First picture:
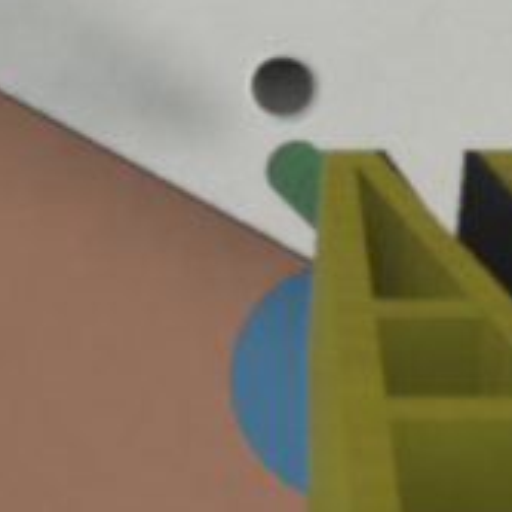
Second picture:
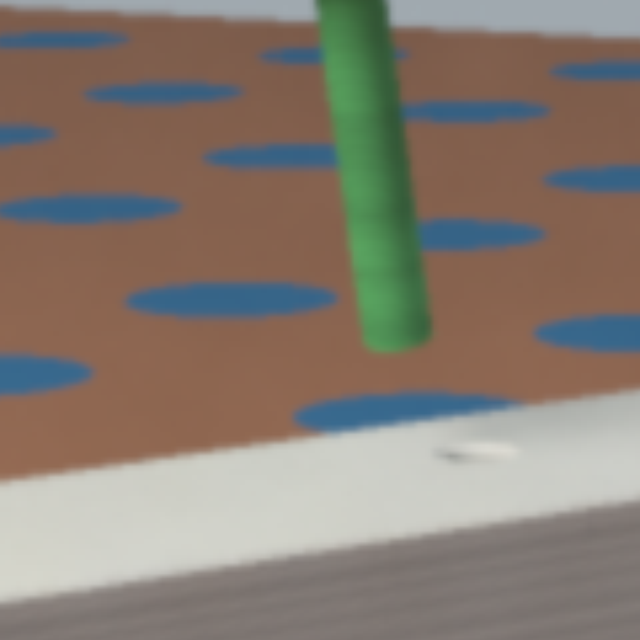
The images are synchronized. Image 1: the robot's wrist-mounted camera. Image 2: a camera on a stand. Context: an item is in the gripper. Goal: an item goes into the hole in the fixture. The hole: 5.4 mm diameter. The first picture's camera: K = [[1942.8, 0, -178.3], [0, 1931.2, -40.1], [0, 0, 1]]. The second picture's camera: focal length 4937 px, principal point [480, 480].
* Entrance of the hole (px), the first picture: [282, 87]
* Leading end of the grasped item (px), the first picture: [296, 169]
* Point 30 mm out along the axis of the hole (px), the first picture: [275, 158]
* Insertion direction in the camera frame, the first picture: [0.24, -0.11, 0.96]
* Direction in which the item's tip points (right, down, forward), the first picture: [0.00, -0.11, 0.99]
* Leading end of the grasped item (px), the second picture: [398, 337]
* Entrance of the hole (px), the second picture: [475, 452]
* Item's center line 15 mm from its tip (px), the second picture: [371, 143]
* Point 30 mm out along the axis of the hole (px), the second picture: [471, 37]
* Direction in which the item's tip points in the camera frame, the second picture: [0.12, 0.91, 0.41]
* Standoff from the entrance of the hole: 8.2 mm
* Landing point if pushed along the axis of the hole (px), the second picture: [400, 449]
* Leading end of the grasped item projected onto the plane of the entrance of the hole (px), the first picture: [296, 149]

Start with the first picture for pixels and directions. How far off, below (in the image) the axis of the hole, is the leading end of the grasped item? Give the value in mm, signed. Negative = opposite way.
5.5

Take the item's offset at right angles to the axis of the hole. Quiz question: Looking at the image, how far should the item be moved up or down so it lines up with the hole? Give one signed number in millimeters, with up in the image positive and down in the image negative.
+5.5 mm

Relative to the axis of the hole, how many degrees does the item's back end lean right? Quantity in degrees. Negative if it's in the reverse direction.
14

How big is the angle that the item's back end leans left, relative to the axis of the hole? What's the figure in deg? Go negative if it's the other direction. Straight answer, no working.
-14

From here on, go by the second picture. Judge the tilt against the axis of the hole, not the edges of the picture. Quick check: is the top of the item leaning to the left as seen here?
Yes.
